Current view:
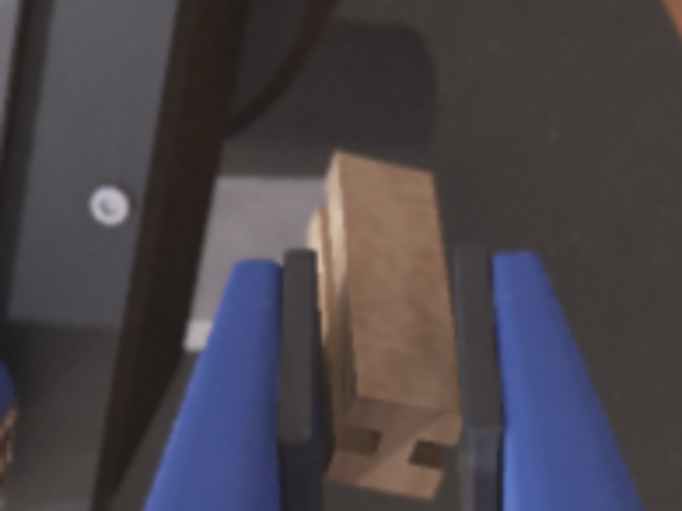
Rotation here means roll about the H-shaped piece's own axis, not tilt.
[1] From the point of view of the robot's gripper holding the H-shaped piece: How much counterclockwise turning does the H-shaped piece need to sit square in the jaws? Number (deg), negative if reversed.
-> 19
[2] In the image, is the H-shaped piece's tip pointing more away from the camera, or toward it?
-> Away
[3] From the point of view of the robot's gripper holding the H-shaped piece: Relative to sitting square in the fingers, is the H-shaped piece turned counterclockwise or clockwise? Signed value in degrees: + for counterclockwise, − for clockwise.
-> -19
